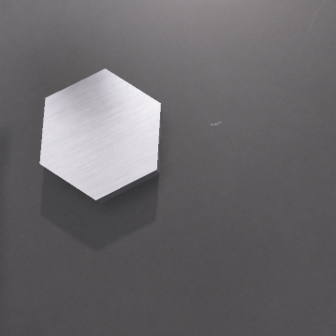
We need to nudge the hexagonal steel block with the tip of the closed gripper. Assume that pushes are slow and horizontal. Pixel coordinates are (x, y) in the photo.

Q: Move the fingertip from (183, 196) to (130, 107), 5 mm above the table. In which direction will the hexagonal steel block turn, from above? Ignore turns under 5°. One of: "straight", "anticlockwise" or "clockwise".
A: anticlockwise

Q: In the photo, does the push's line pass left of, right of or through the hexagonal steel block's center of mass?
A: Right of it
